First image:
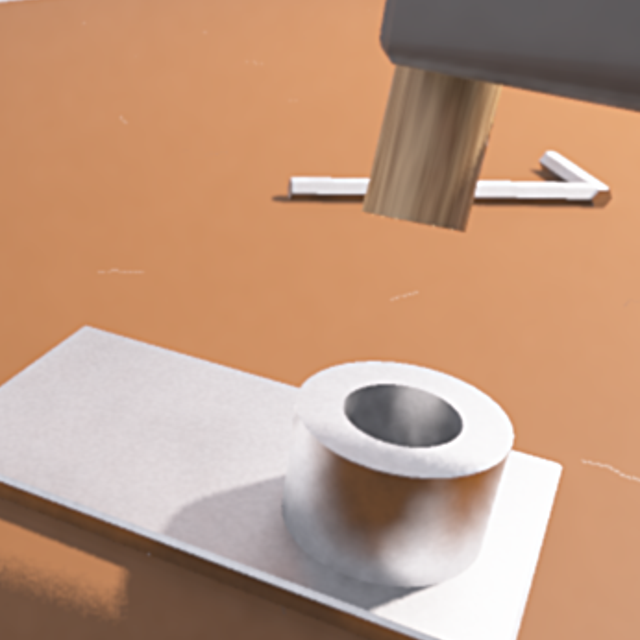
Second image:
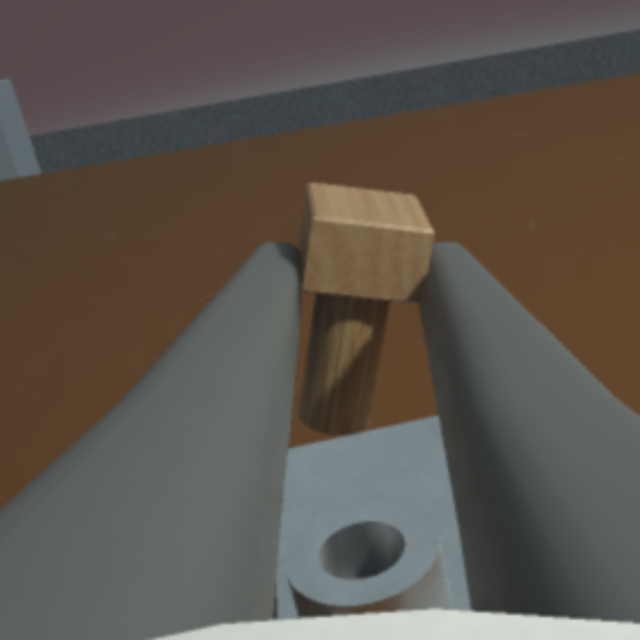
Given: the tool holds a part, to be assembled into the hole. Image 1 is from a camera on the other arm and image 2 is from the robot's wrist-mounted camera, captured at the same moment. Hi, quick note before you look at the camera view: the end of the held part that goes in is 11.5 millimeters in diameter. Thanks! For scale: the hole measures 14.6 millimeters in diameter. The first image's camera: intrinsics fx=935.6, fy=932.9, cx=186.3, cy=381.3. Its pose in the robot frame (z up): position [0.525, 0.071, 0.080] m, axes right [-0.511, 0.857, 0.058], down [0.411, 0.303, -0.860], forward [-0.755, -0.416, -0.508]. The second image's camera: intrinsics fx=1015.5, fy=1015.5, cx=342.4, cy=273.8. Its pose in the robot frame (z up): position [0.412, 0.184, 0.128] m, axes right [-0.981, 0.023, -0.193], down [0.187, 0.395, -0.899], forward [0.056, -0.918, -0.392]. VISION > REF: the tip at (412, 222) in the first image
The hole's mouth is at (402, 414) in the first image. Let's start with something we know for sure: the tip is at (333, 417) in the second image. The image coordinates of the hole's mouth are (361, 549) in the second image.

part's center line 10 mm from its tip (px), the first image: (435, 130)
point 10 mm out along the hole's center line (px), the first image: (417, 342)
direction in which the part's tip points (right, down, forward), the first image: [-0.19, 0.96, 0.20]
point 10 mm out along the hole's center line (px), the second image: (350, 500)
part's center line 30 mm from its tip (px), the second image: (362, 241)
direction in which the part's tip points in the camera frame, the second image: [-0.15, 0.93, 0.35]
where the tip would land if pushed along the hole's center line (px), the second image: (361, 537)
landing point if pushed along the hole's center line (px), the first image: (377, 405)
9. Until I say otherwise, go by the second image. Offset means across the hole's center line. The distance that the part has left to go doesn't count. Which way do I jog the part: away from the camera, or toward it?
toward
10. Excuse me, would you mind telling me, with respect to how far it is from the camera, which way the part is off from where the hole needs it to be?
Too far from the camera
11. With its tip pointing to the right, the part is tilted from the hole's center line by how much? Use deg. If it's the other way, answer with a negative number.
-20
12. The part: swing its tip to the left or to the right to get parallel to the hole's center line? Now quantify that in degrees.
right, 20 deg
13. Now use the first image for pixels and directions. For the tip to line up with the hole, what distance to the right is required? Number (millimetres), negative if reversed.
3.1
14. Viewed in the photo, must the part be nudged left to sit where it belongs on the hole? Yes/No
No
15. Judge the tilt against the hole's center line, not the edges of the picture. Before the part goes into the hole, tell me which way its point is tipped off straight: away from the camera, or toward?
Toward
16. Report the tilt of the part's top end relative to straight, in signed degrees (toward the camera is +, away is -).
-20°
